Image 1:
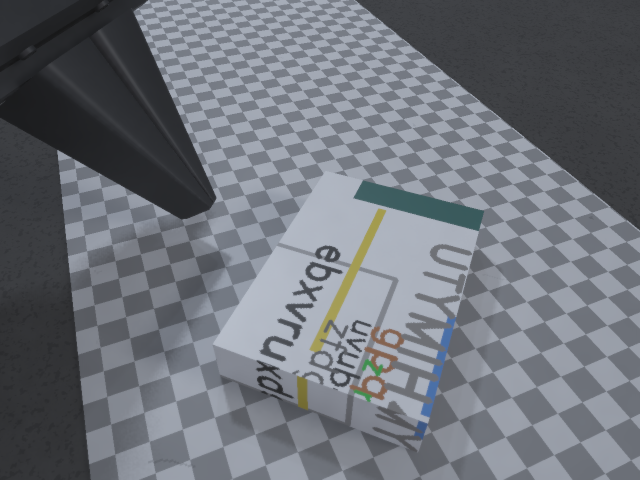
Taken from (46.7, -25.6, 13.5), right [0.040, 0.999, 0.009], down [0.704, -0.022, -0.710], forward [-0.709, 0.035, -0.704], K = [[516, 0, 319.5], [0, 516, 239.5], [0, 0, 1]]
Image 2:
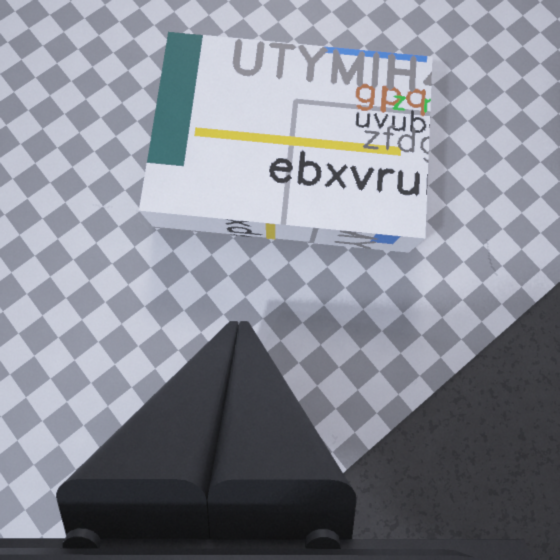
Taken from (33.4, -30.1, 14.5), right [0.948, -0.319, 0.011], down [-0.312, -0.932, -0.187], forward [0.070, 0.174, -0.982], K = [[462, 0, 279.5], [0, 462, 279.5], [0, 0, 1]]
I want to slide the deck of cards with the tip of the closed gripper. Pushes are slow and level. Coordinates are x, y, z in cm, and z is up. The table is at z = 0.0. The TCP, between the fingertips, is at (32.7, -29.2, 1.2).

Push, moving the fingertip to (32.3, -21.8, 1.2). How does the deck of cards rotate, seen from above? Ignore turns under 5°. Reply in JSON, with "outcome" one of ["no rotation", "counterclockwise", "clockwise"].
{"outcome": "clockwise"}

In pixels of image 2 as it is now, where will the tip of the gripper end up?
(158, 122)
